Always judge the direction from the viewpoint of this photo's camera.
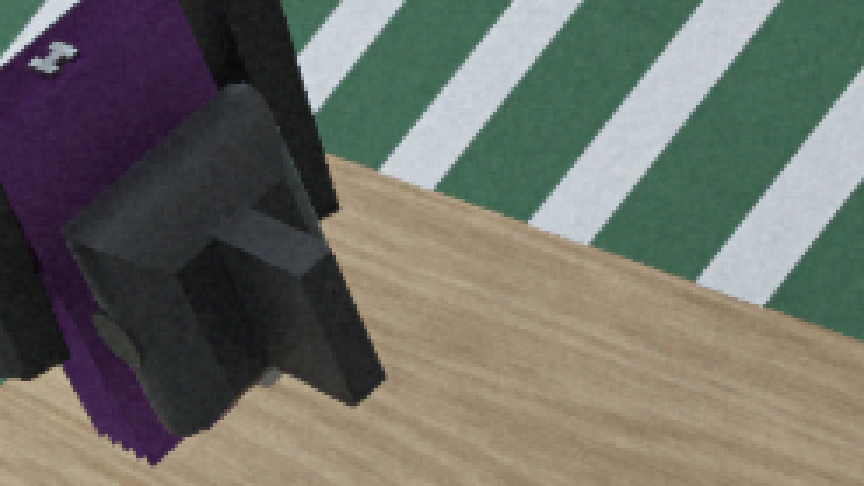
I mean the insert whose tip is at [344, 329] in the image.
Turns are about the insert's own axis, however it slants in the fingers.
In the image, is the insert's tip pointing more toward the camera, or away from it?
toward
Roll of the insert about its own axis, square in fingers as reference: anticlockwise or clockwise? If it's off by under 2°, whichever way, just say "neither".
anticlockwise
